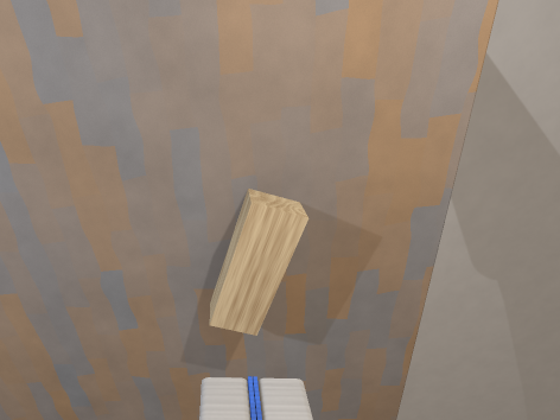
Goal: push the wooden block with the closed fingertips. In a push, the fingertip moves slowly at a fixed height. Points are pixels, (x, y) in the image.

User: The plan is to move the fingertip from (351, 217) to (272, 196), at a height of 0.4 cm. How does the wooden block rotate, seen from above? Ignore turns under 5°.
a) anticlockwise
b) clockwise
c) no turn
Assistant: a
